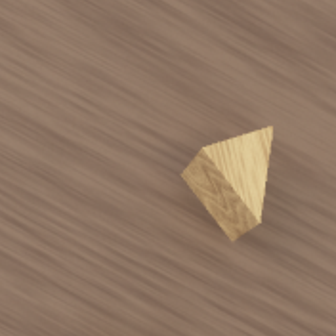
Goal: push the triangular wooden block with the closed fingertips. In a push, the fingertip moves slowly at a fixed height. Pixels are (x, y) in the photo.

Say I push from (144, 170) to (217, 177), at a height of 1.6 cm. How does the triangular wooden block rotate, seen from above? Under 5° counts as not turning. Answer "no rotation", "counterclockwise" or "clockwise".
clockwise
